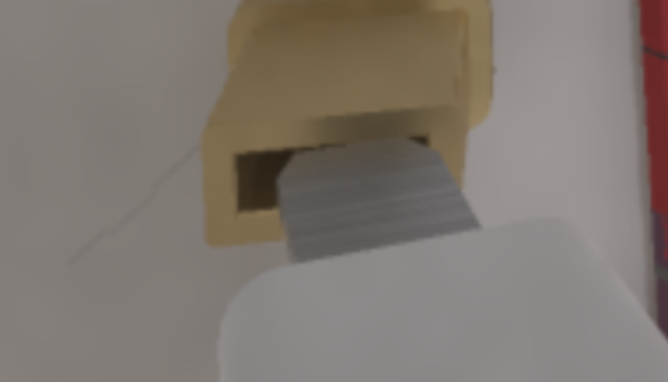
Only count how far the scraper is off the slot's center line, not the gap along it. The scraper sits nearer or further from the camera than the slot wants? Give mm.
Nearer, 2.7 mm.
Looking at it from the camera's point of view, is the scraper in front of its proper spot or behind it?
front
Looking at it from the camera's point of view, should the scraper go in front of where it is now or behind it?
behind
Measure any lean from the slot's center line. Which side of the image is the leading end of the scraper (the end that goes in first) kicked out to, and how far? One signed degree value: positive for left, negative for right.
9°
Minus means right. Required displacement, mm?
0.7 mm
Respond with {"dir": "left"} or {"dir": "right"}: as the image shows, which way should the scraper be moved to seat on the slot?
{"dir": "left"}
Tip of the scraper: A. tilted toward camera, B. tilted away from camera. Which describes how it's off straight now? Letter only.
B
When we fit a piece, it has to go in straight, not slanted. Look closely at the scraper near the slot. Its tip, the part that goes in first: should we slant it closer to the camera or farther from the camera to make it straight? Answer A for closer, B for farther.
A
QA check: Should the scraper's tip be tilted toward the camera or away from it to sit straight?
The tip should be tilted 10° toward the camera.
